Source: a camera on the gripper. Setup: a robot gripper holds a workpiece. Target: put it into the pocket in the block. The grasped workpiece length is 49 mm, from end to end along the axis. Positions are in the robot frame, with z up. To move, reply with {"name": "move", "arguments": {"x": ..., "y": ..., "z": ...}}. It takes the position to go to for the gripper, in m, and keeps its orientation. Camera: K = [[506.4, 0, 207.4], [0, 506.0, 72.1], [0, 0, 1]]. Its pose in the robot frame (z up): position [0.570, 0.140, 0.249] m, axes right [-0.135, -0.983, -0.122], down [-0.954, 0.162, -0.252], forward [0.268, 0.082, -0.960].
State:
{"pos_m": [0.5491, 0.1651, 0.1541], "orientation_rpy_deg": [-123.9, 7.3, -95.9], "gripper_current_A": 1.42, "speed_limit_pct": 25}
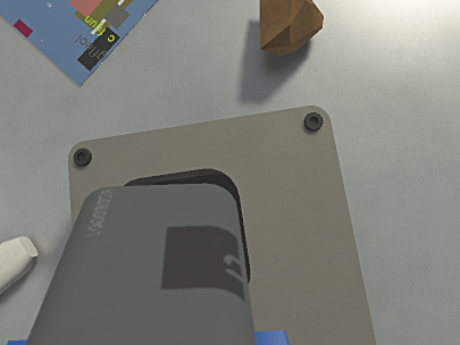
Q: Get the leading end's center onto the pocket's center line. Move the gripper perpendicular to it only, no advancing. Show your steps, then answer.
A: Now at [0.5491, 0.1651, 0.1541]
Move by [0.0001, 0.0039, 0.0000]
x: 0.5491 + 0.0001 = 0.5492
y: 0.1651 + 0.0039 = 0.1690
z: 0.1541 + 0.0000 = 0.1541
Final answer: {"name": "move", "arguments": {"x": 0.5492, "y": 0.1690, "z": 0.1541}}
